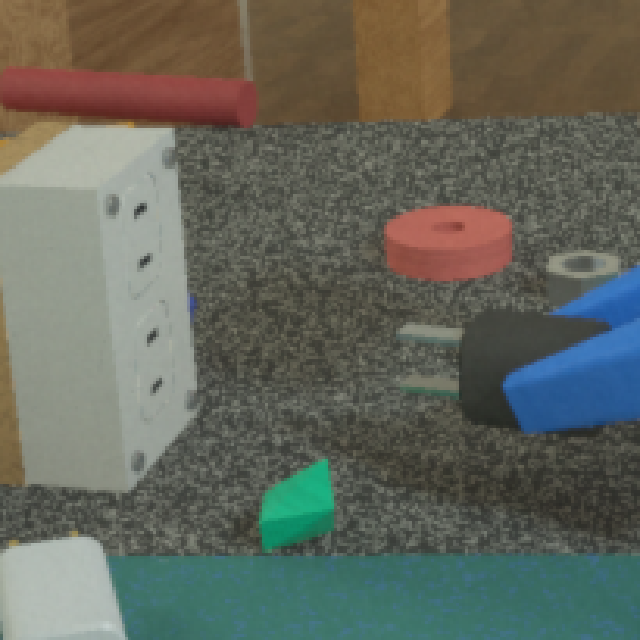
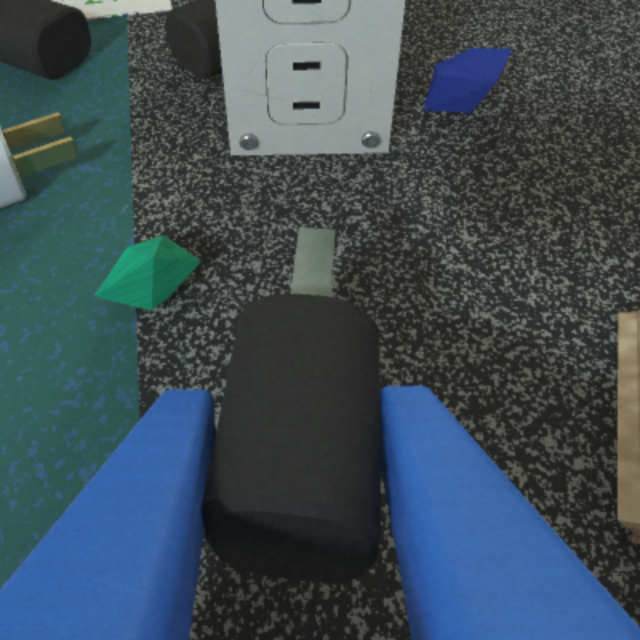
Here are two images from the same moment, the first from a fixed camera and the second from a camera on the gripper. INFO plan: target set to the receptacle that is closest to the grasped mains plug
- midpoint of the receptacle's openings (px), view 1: [154, 361]
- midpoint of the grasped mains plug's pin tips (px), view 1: [402, 356]
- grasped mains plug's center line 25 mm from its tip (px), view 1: [506, 368]
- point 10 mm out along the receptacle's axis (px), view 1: [193, 364]
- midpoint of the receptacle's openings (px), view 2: [306, 86]
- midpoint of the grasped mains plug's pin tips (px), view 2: [316, 253]
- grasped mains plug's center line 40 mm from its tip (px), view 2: [294, 486]
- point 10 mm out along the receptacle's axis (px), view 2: [307, 108]
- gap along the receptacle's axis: 61 mm
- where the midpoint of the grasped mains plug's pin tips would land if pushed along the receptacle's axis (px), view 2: [306, 68]
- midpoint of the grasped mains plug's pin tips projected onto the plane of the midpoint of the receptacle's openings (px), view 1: [152, 339]

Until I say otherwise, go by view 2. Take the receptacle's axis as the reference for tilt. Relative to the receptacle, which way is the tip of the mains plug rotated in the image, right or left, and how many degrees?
Right, 7 degrees

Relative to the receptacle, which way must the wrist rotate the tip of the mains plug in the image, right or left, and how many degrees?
Left, 7 degrees

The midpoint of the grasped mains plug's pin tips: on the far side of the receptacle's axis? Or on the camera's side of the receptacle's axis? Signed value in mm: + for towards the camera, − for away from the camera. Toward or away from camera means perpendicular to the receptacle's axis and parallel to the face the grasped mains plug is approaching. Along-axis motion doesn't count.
6

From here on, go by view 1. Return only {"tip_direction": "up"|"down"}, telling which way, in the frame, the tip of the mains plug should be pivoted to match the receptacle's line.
{"tip_direction": "down"}
